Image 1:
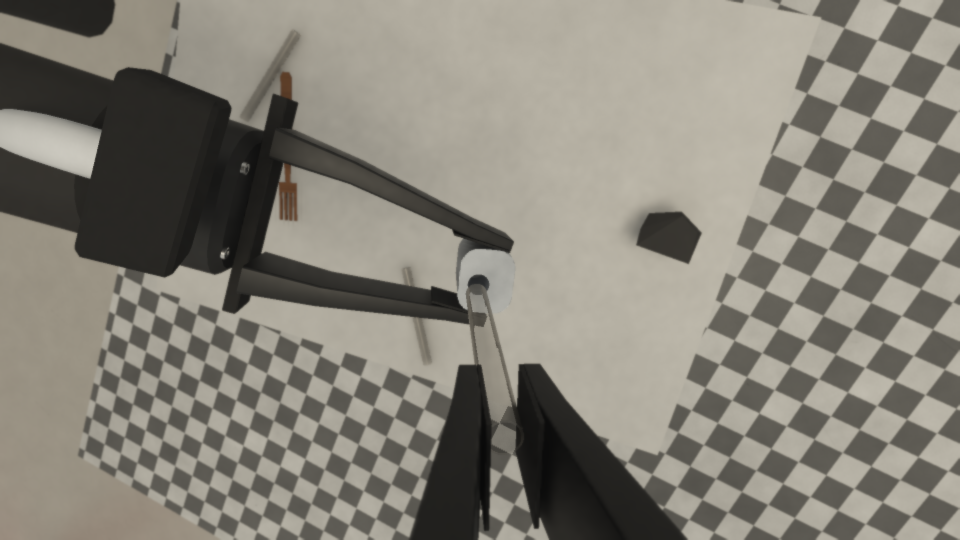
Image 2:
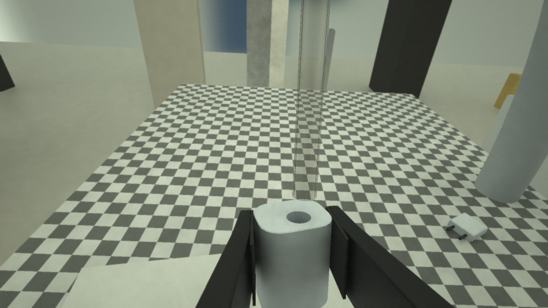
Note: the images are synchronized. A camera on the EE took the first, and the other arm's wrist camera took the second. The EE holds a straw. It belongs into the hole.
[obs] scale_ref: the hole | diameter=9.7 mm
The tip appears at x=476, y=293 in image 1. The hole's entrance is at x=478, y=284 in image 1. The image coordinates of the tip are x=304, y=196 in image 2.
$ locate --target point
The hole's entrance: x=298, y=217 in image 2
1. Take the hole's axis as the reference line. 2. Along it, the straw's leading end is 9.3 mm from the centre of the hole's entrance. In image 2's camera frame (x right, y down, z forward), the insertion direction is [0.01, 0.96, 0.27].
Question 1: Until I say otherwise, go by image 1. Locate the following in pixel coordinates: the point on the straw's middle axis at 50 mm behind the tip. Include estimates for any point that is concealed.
x=486, y=344
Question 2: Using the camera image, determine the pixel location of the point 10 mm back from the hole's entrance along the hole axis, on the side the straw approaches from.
x=480, y=291
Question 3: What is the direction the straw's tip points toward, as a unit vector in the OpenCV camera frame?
[-0.07, -0.28, 0.96]
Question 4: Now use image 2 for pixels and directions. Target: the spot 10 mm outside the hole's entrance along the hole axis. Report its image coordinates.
x=299, y=193
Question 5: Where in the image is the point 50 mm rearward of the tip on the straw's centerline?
x=312, y=56
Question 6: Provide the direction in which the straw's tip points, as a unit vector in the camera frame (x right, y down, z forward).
[-0.03, 0.97, 0.26]
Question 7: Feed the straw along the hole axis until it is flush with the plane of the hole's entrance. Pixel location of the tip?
x=303, y=218
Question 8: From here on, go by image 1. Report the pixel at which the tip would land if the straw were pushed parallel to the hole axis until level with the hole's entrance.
x=475, y=287
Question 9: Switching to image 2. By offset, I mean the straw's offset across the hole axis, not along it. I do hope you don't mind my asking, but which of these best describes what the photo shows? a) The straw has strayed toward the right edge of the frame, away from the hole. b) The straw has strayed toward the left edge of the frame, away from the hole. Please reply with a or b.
a
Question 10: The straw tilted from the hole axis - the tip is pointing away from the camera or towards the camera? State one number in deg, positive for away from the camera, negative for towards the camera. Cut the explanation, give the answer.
-1
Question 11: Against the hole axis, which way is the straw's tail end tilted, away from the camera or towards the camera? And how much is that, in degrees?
away, 1 deg
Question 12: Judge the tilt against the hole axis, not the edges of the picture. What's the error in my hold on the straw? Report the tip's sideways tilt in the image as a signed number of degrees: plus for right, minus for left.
-2°
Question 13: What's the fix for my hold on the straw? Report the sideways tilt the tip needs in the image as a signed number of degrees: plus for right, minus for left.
2°
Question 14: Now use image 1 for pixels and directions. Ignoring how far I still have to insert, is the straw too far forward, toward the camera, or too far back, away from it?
It's too far back.
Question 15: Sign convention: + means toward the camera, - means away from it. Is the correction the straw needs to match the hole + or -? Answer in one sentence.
The correction is +.
